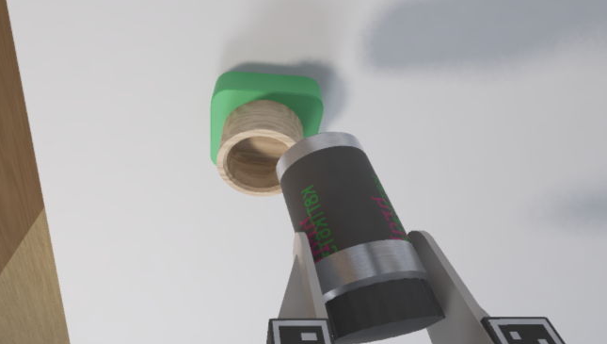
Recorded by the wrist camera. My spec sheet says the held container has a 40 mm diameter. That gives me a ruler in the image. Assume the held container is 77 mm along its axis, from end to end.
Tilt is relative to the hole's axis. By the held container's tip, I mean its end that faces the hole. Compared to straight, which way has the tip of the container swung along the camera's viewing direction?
Toward the camera
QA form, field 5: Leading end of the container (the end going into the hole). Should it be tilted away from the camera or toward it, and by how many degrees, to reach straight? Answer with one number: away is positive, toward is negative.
14°
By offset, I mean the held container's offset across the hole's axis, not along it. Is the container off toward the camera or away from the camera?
toward the camera
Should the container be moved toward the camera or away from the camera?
away from the camera
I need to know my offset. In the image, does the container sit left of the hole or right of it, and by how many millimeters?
Right of it, 29.3 mm
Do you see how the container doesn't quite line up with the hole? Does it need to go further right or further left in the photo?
It needs to go further left.
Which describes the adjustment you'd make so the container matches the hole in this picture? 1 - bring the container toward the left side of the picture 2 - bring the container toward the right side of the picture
1
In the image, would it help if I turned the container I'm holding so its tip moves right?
Yes
